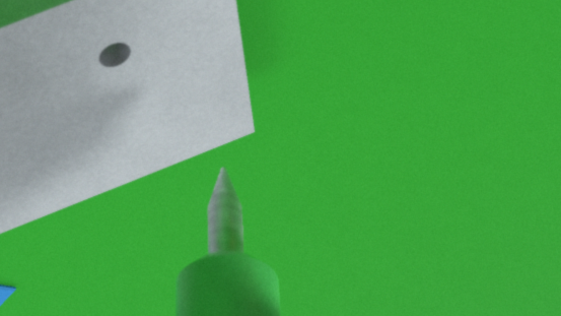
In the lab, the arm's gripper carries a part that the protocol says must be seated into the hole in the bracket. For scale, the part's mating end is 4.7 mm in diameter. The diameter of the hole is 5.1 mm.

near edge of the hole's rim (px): (109, 45)
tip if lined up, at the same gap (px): (173, 184)
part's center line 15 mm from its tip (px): (226, 255)
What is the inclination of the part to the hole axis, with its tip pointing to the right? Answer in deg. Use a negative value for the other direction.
19
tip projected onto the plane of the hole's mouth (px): (161, 41)
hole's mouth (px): (114, 55)
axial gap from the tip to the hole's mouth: 25.8 mm
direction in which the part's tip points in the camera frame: [0.00, -0.80, 0.60]
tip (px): (223, 168)
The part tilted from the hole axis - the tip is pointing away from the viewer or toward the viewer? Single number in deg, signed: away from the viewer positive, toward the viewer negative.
10
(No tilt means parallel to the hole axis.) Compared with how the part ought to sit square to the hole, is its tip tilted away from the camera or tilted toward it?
Away from the camera
